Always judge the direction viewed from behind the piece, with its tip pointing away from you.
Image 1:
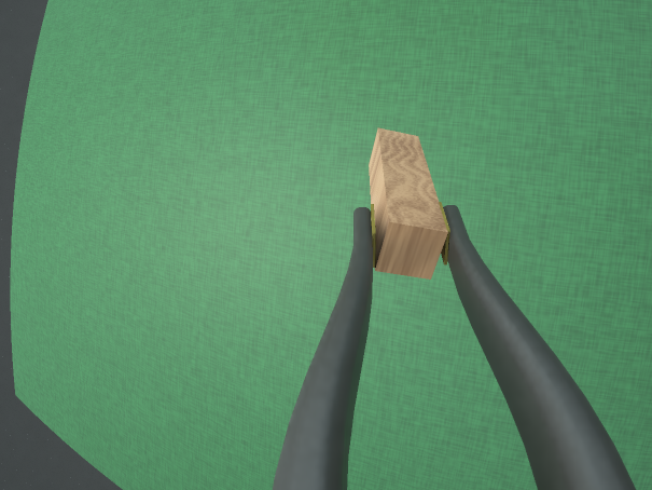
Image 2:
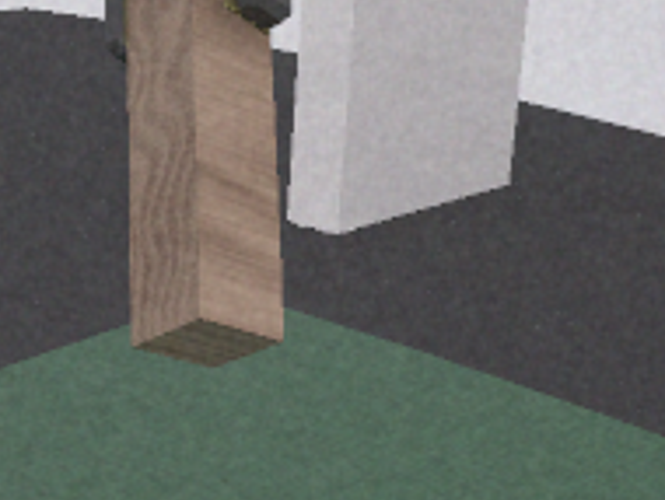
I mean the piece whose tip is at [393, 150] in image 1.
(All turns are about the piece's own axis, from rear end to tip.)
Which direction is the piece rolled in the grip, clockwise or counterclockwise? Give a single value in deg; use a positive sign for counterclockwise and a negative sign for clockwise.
-13
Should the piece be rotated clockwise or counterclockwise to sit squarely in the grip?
counterclockwise
